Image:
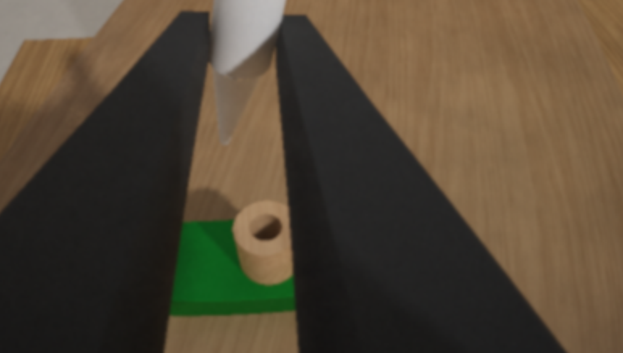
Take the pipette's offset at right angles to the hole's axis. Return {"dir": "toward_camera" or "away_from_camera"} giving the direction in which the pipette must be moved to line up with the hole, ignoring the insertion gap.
{"dir": "away_from_camera"}

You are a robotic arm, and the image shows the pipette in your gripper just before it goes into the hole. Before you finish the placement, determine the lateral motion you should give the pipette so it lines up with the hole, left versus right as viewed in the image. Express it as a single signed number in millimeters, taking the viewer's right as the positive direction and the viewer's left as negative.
+8 mm

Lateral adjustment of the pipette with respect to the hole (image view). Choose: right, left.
Right

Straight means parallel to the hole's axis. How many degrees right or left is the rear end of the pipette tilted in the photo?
13° right.

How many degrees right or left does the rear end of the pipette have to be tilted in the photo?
13° left.

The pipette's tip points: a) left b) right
a
